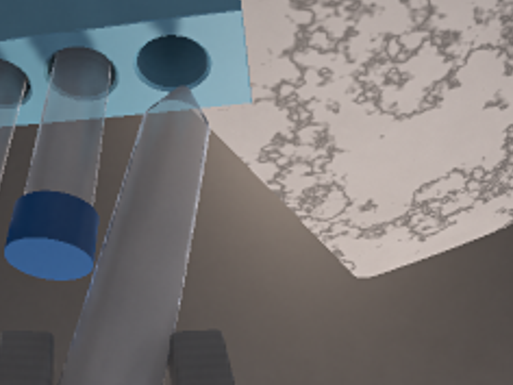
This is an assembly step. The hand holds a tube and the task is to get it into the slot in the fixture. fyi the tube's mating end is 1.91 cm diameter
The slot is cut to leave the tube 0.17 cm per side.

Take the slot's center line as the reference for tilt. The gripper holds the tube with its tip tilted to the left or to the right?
The tip is tilted to the right.
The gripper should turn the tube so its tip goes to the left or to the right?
So the tip goes to the left.
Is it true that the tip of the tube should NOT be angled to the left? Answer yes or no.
no
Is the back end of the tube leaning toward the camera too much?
Yes
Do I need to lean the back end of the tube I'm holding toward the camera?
No.
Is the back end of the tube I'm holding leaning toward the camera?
Yes.
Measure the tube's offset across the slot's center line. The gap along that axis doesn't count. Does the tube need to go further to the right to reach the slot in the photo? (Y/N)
N
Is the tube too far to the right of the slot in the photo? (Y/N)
Y
